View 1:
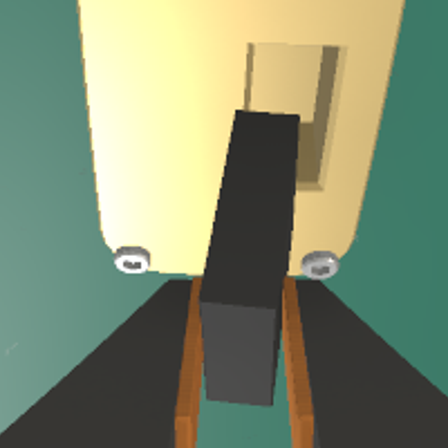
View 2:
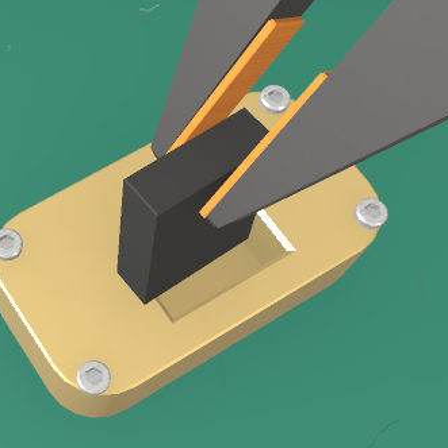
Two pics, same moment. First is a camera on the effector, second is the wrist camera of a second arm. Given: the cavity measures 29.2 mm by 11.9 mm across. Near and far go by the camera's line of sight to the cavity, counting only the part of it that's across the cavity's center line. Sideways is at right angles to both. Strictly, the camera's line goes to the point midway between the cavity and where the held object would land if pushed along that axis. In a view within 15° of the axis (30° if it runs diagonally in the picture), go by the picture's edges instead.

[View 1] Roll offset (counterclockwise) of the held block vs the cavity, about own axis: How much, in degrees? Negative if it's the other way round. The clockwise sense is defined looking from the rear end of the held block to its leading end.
+3

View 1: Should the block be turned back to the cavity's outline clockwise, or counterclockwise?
clockwise

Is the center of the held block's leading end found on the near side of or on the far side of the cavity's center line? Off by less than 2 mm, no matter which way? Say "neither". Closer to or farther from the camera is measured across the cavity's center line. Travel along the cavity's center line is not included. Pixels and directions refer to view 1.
far side

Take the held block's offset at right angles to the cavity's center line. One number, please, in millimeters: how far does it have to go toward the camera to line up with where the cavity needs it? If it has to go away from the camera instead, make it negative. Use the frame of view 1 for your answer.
+7 mm

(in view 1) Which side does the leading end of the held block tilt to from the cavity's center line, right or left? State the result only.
right

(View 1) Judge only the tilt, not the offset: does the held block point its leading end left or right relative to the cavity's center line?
right

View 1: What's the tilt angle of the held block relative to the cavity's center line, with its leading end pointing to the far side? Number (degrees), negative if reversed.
+1
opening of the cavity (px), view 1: (289, 123)
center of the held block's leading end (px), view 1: (266, 173)
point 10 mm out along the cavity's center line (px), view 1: (292, 173)
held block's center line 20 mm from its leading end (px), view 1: (250, 279)
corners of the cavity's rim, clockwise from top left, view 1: (254, 48), (340, 51), (318, 187), (244, 185)
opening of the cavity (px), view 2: (215, 259)
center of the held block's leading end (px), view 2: (182, 255)
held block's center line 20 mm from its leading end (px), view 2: (193, 201)
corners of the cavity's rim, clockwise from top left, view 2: (140, 270), (254, 205), (288, 249), (173, 317)
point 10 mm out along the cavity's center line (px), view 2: (225, 239)
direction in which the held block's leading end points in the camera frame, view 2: [0.05, 0.49, 0.87]
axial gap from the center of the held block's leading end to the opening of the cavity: 4 mm
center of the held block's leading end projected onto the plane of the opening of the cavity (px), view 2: (179, 263)
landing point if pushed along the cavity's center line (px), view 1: (265, 154)

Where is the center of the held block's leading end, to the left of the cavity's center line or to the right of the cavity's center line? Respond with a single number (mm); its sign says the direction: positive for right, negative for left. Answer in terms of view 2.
-6

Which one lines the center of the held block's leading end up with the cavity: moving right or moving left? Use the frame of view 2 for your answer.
right
